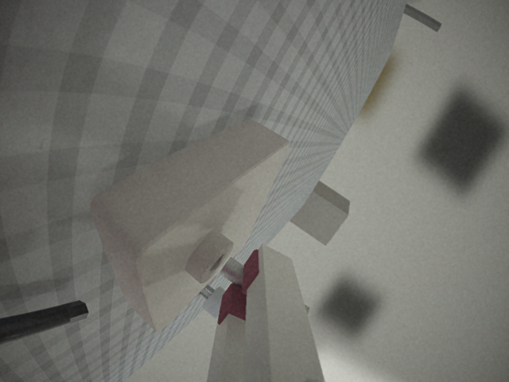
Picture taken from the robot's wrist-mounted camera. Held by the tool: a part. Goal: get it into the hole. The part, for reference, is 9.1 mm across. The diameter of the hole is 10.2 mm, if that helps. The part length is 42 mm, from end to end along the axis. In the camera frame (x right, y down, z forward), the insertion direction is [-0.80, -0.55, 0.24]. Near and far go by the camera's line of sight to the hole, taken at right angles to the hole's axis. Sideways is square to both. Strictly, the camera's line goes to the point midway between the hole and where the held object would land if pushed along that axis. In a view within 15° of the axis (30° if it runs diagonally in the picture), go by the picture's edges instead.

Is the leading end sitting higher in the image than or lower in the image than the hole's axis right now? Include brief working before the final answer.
Leading end at (225, 265), hole at (217, 263)
Gap along the axis ≈ 3.5 mm
Pushed straight in, it lands at (219, 260)
Its miss has a component of 3.5 px up in the image
Scale that way ≈ 2.21 px/mm
Offset = 3.5 / 2.21 = 1.6 mm
Answer: higher
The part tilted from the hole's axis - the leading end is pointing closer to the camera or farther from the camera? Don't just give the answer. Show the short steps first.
If it were straight, the part would be seen about 81° from end-on
It's seen about 85° from end-on
Its tail end leans 85 - 81 = 4° farther from the camera, so its leading end points closer to the camera
Answer: closer
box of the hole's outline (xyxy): [210, 254, 224, 272]
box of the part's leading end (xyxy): [219, 256, 231, 273]
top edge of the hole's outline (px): (224, 255)
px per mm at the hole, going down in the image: 2.2
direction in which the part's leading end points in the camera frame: [-0.83, -0.54, 0.15]
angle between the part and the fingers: 74°
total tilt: 5°
